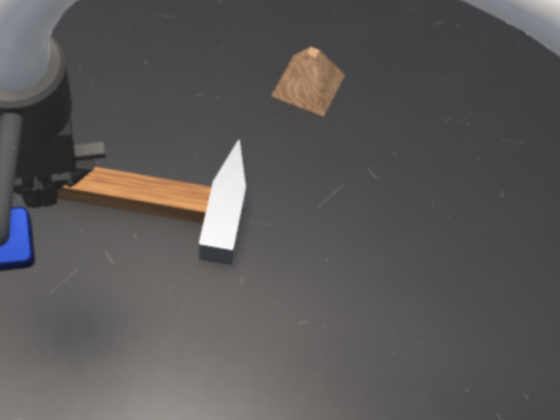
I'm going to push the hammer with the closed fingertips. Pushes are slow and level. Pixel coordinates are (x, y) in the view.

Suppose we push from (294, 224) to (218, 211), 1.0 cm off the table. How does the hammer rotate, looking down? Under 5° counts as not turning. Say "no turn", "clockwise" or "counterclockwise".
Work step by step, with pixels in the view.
In the view, it goes mostly left.
The center of mass is at (216, 208).
The push's line passes through the center of mass.
Pushing left, through the center of mass, slides it with almost no turn.
Answer: no turn
